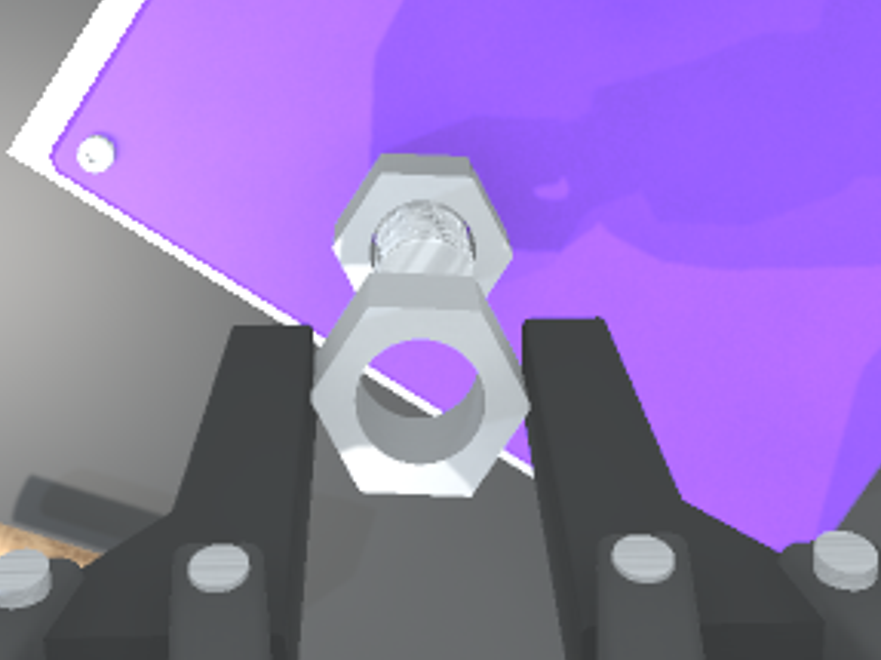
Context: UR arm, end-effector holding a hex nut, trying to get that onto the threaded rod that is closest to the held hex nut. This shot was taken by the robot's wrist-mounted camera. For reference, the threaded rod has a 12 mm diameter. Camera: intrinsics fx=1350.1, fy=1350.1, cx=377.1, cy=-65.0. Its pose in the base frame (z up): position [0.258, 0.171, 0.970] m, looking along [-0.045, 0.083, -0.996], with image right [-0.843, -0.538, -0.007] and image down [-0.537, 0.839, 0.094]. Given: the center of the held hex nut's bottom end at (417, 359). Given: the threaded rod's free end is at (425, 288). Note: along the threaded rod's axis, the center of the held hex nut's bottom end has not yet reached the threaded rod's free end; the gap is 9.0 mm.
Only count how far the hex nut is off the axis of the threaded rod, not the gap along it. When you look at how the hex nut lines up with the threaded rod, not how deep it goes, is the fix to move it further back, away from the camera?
No

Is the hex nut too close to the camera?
No.

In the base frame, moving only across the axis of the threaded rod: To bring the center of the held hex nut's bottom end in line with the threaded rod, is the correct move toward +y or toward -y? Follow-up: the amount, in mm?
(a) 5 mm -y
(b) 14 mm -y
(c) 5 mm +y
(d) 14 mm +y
a

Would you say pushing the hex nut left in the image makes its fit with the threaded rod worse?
Yes

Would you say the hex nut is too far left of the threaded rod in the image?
Yes

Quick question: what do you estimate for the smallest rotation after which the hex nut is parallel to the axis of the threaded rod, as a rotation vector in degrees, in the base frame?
[0, 0, 0]

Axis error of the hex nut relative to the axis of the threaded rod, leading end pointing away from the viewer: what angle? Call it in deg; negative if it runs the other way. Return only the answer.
-0.3

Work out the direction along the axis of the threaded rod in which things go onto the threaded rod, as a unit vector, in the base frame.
[0.00, 0.00, -1.00]

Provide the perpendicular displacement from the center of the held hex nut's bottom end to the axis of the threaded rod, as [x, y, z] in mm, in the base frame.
[1.6, -4.5, 0.0]

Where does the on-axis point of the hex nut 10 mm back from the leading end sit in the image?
(420, 401)

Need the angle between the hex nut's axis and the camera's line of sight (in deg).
23.2

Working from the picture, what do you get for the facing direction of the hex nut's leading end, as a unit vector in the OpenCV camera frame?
[0.00, -0.10, 1.00]

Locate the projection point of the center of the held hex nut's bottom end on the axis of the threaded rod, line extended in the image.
(428, 317)

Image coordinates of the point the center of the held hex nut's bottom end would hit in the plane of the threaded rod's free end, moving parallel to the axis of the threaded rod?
(415, 327)
